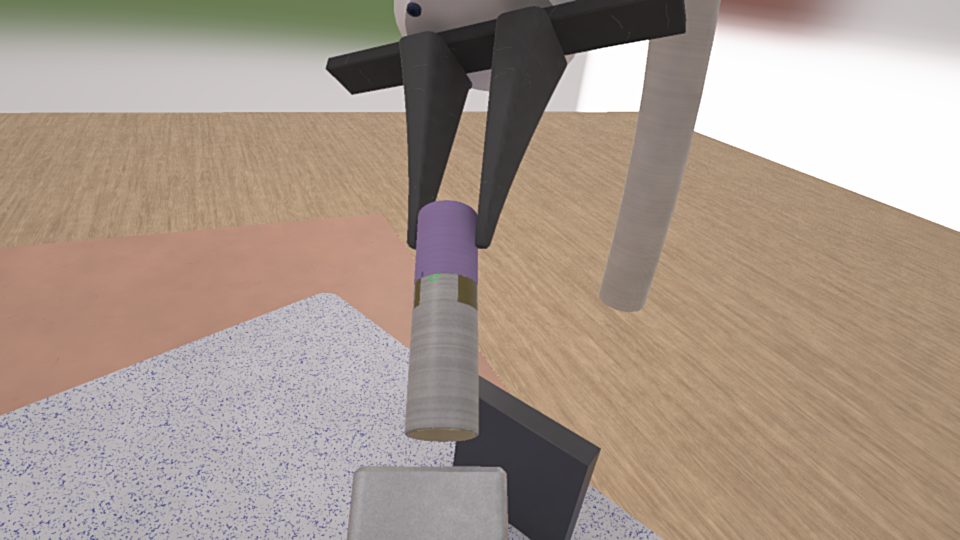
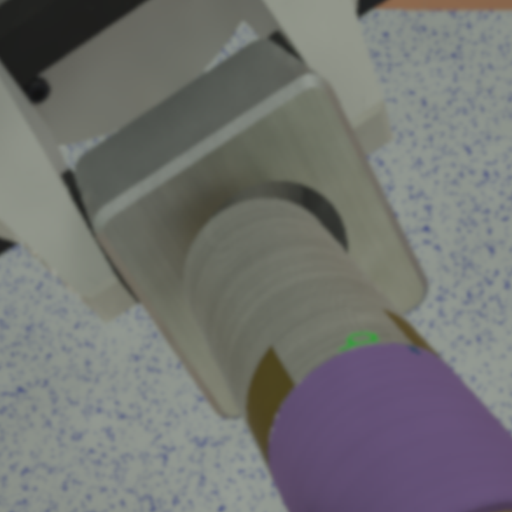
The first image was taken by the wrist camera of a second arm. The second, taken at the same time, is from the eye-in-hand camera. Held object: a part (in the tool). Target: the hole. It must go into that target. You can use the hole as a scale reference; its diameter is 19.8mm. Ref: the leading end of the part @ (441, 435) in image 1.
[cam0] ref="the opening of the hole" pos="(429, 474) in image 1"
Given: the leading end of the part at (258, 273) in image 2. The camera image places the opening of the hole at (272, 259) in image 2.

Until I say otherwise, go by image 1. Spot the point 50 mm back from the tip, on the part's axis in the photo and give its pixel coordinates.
(446, 259)
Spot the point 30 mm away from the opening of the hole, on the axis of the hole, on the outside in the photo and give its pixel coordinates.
(433, 356)
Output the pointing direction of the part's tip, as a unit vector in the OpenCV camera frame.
[0.00, 0.88, -0.47]
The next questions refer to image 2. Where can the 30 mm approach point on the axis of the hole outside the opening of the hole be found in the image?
(345, 359)
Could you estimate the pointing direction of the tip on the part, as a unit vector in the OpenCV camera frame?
[-0.20, -0.50, 0.84]
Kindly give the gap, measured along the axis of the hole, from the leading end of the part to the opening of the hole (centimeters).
0.86 cm
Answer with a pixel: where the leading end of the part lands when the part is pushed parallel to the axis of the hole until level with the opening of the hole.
(242, 249)
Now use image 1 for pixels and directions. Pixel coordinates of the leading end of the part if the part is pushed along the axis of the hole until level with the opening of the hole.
(440, 473)
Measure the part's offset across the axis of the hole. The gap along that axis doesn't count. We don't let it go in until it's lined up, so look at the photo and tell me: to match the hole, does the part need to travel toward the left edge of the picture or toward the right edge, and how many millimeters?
Toward the left edge, 2.7 mm
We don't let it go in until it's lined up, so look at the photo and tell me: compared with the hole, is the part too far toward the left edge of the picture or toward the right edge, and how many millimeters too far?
Toward the right edge, 2.7 mm
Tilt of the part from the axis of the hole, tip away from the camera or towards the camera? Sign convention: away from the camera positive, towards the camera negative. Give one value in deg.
0
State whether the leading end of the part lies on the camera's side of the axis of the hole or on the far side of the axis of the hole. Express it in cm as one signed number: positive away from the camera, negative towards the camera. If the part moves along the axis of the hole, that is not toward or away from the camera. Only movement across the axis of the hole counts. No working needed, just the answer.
-0.34
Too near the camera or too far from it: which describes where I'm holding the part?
Too near the camera.
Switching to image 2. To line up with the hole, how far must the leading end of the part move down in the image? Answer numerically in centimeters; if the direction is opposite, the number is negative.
+0.16
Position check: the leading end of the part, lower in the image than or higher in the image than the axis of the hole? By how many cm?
Higher, 0.16 cm
